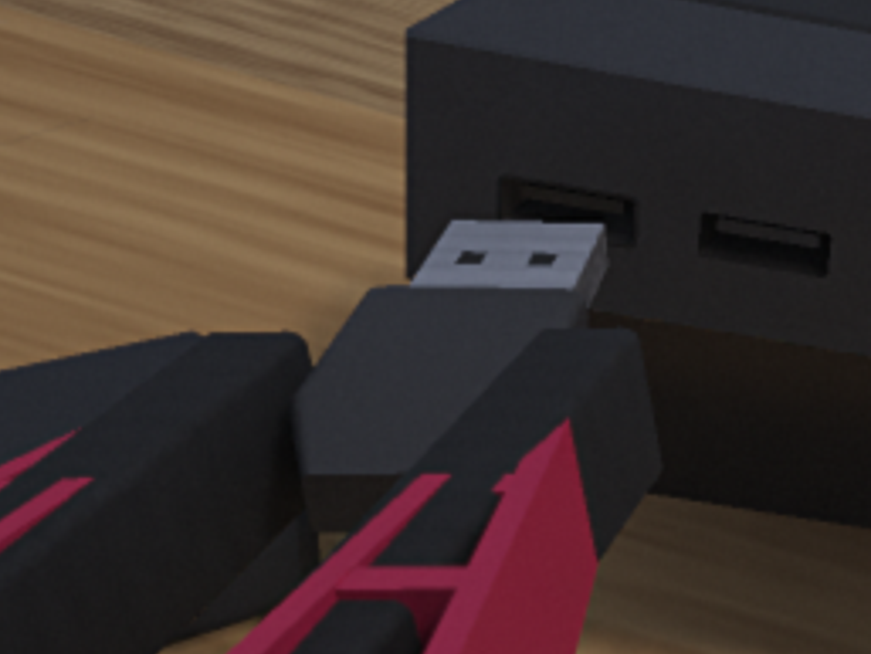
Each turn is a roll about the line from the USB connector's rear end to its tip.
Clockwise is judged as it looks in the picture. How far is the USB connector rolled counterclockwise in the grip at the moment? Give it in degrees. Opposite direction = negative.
-8
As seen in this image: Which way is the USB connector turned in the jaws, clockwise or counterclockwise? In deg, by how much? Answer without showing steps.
Clockwise, 8 degrees
